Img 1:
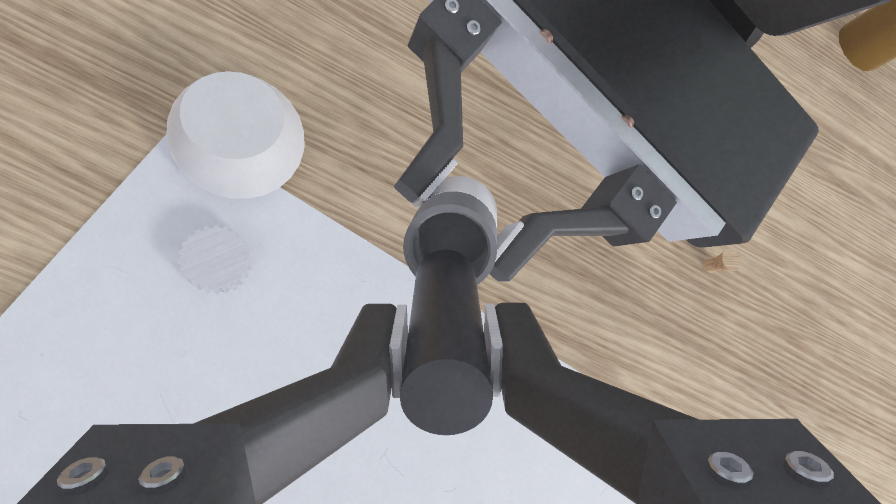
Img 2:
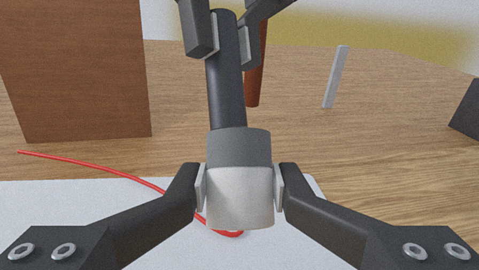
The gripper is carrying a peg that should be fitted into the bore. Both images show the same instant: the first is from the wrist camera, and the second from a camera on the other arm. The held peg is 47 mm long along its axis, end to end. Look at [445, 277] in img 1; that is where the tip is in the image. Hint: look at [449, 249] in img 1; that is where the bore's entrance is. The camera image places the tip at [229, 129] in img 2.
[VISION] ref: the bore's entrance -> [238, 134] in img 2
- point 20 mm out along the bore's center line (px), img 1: [441, 283]
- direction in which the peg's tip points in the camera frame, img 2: [0.10, 0.99, -0.13]

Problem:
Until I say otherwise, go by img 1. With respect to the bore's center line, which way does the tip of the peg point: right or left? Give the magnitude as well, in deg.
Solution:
6° left

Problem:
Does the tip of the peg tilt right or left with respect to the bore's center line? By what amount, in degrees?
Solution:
6° left
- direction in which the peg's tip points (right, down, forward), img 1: [-0.01, -0.37, 0.93]
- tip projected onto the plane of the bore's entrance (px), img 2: [229, 137]
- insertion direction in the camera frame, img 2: [0.02, 0.98, -0.20]
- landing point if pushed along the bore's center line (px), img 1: [446, 272]
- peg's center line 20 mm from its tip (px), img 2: [224, 80]

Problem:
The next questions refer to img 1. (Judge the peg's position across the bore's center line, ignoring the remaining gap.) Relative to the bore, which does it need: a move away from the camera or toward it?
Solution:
toward
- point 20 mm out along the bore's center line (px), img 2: [237, 83]
